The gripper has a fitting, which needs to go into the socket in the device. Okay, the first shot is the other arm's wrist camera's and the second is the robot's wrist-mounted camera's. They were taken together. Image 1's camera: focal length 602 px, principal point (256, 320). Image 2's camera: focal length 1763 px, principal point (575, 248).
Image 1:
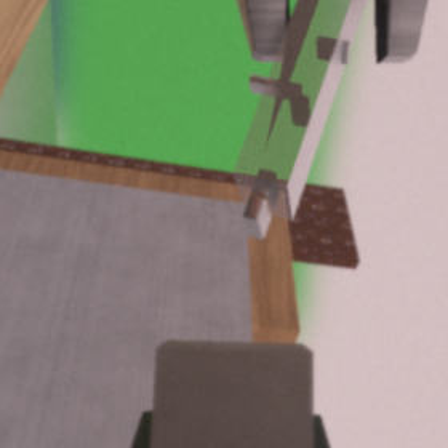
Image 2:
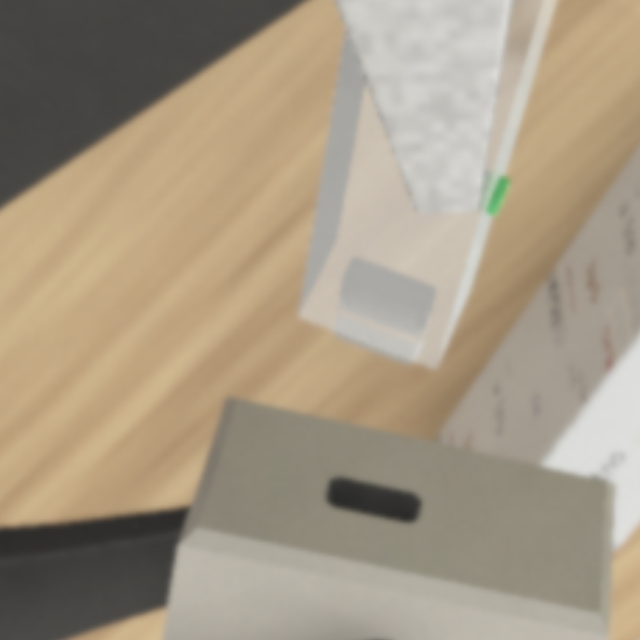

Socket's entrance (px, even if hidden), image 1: (238, 360)
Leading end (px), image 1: (253, 228)
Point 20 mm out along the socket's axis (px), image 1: (241, 243)
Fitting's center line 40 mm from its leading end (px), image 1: (323, 30)
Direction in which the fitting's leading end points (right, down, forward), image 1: [-0.31, 0.92, -0.22]
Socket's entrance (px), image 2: (373, 499)
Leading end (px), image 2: (377, 339)
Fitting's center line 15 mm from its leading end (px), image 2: (399, 242)
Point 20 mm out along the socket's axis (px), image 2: (413, 346)
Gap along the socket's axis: 21.4 mm
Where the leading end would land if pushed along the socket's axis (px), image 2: (336, 505)
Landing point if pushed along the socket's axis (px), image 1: (250, 357)
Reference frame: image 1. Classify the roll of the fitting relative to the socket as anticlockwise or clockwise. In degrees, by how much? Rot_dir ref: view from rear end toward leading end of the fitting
Clockwise, 10.0°
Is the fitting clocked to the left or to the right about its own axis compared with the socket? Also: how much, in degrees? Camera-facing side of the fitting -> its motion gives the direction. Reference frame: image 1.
Left, 10.0°
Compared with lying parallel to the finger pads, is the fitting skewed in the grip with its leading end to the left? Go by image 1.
Yes
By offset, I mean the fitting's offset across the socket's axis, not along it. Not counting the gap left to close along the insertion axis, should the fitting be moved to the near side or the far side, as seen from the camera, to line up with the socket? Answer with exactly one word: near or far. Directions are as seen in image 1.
far
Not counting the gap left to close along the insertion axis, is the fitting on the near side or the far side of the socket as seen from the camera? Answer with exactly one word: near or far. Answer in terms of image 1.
near
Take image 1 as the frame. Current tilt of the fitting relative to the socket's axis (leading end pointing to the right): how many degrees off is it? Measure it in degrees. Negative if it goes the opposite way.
-17.3
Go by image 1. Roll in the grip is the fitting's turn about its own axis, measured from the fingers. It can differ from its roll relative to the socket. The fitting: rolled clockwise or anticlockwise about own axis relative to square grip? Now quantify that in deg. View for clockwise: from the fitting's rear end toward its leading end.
Clockwise, 13.9°
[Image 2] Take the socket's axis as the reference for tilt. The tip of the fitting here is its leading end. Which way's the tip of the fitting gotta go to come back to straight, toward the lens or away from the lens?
Toward
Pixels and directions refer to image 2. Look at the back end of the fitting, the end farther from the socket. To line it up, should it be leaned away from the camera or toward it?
Away
